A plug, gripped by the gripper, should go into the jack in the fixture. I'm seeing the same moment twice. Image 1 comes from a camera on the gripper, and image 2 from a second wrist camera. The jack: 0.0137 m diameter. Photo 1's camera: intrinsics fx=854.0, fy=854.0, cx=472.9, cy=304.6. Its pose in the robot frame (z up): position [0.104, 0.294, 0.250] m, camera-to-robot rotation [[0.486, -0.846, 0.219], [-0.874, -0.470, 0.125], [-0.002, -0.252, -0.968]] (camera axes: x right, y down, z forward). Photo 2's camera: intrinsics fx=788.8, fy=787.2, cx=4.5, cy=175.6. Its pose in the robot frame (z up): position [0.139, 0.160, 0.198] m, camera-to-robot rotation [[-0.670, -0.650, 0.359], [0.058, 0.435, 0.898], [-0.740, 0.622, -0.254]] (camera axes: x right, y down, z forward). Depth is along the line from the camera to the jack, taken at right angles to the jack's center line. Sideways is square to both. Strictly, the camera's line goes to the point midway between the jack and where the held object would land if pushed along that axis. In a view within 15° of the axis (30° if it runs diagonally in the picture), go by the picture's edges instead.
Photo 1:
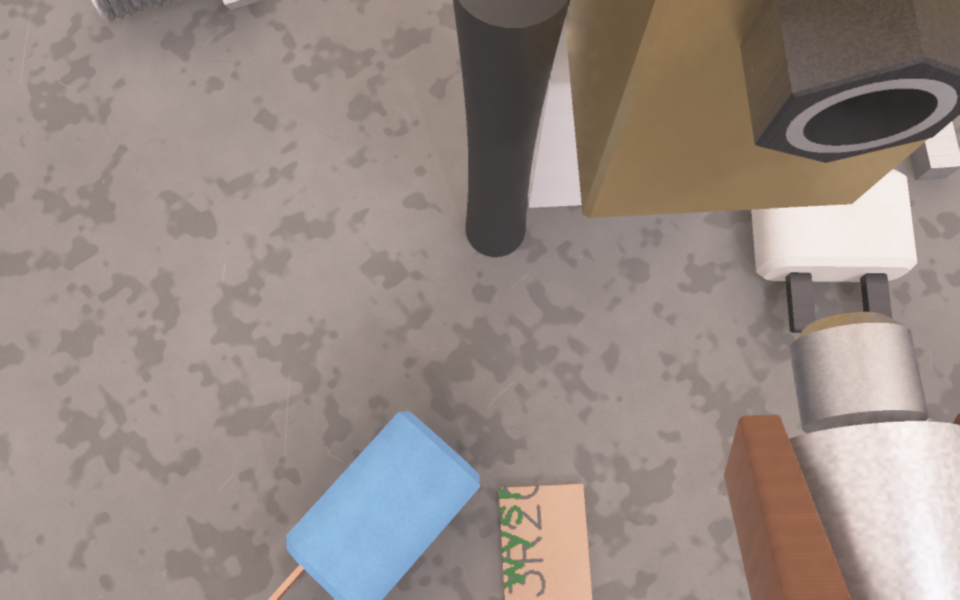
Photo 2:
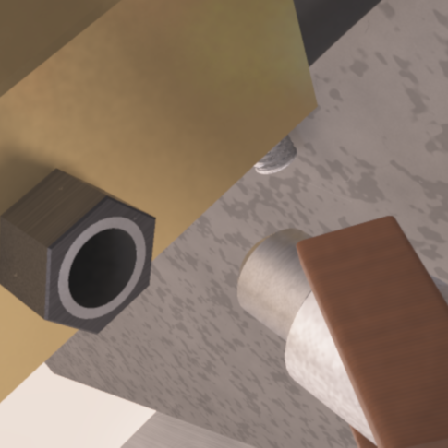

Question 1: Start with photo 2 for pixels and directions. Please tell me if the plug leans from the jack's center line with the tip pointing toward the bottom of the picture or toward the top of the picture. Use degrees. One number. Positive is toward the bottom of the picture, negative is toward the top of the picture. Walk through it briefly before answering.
Tip at [264, 264]
10 mm back along its center line: [319, 301]
If it were straight, that would be at [324, 295]
The difference has a component of 8.0 px toward the bottom of the picture
At about 7.66 px/mm, that's 8.0 / 7.66 = 1.0 mm
Its back end leans asin(1.0 / 10) = 6° that way, so its tip points toward the top of the picture
=> -6

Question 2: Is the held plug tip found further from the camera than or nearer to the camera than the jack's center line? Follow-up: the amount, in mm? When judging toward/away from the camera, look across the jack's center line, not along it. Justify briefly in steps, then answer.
Photo 2: tip at [264, 264], jack at [103, 268]
Photo 1: tip at [845, 325], jack at [868, 118]
Let g be the gap along the axis, d the offset away from photo 2's camera, and s the offset downward in photo 2
s ≈ -12.4 mm
In photo 2 it looks 18.4 mm out along the axis: 0.74 g + 0.67 d + 0.04 s = 18.4
In photo 1 it looks -6.5 mm across the axis (right is positive): -1.0 d + 0.05 s = -6.5
Solving: g = 20.2 mm, d = 5.9 mm
=> Further, 5.9 mm

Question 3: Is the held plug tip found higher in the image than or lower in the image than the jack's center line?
Higher

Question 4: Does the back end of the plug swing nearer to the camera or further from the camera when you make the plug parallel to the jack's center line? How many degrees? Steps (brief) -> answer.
If it were straight, the plug would be seen about 57° from end-on
It's seen about 56° from end-on
Its back end leans 57 - 56 = 1° nearer to the camera, so its tip points further from the camera
=> Further, 1°
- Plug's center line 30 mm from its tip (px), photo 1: [894, 588]
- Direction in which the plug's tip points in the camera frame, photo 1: [-0.02, -0.94, 0.35]
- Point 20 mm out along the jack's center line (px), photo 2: [196, 328]
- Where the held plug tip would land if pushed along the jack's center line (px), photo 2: [164, 213]
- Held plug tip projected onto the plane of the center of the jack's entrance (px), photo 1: [819, 169]
